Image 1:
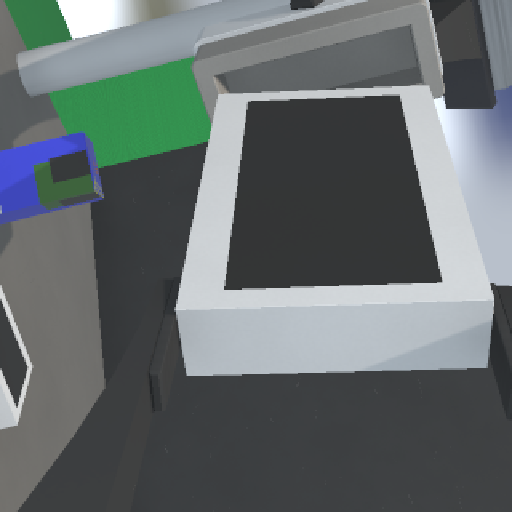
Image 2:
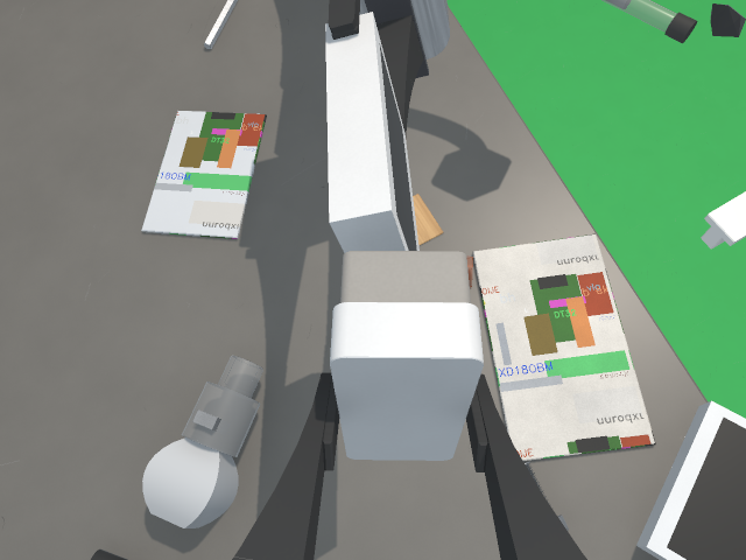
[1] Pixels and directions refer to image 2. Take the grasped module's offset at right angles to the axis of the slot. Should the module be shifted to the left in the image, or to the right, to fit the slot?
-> It should be shifted to the right.
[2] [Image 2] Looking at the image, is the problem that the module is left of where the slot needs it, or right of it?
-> It's left of it.
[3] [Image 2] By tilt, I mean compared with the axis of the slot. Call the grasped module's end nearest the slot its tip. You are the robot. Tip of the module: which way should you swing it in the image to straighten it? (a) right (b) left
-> b
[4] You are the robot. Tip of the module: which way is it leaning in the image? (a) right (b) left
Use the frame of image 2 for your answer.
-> a
